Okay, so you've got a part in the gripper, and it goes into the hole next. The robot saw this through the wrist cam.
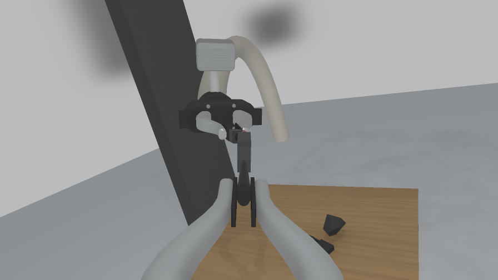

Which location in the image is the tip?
[244, 134]
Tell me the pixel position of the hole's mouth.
[238, 137]
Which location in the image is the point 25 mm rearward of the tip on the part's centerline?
[244, 145]
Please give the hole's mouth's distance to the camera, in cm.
24.6 cm
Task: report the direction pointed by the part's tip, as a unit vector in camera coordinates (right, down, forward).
[-0.02, -0.36, 0.93]
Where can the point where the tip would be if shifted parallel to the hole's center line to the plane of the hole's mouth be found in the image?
[239, 132]
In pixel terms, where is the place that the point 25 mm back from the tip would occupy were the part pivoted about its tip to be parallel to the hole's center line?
[251, 136]
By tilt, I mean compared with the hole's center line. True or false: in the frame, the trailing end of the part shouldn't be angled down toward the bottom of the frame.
True
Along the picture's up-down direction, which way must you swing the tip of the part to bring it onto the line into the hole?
Downward
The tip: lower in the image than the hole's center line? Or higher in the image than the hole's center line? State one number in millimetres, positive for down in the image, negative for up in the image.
-3.8
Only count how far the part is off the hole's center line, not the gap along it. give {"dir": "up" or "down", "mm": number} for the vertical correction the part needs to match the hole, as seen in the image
{"dir": "down", "mm": 3.8}
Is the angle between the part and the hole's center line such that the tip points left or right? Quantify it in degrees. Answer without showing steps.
12.1° right
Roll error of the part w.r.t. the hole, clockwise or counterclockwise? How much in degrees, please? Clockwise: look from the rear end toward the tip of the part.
Unclear from this view: somewhere between 5.0° clockwise and 28.0° counterclockwise. A closer look or another angle would help.
